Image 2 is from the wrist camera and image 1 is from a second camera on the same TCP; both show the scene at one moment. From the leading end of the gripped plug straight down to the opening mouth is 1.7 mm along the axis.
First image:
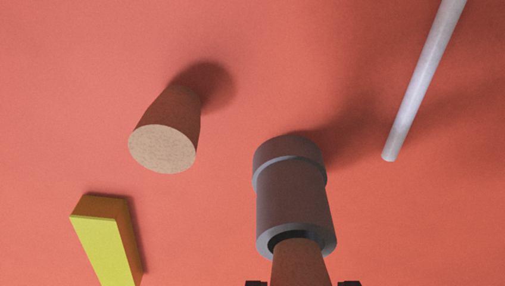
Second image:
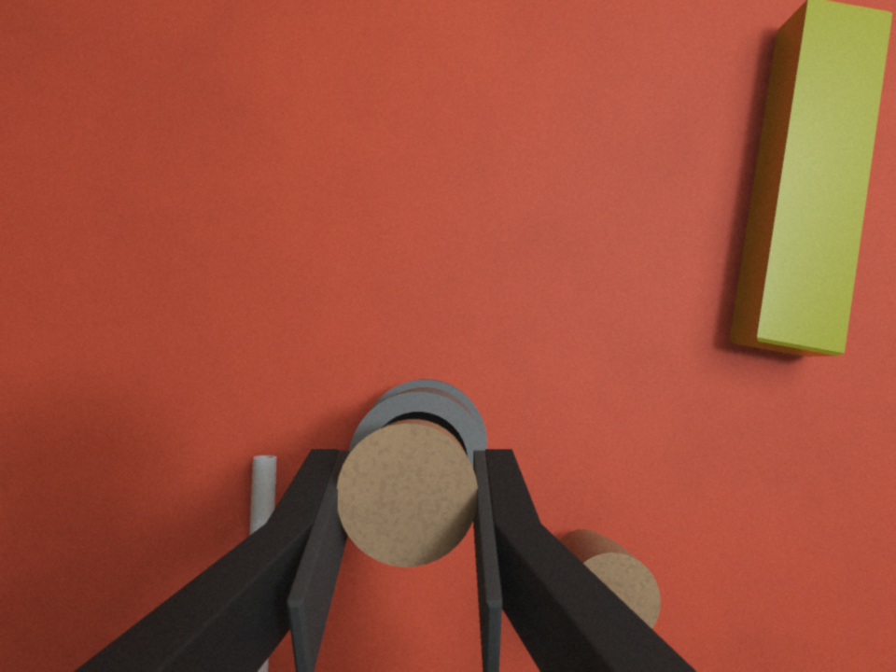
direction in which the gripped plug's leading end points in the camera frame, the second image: [0.00, 0.06, 1.00]

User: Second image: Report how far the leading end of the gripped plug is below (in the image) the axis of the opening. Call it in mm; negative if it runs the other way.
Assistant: 0.0
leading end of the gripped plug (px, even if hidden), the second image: (417, 463)
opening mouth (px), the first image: (296, 245)
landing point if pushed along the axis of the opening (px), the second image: (417, 461)
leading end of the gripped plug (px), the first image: (296, 250)
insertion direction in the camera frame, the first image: [0.02, -0.66, 0.75]
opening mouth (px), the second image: (417, 461)
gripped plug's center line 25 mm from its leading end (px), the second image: (409, 488)
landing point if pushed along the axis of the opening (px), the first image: (296, 245)
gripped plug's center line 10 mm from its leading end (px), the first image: (299, 278)

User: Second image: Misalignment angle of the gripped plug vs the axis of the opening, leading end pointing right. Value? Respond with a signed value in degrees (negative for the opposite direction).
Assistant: 0.0
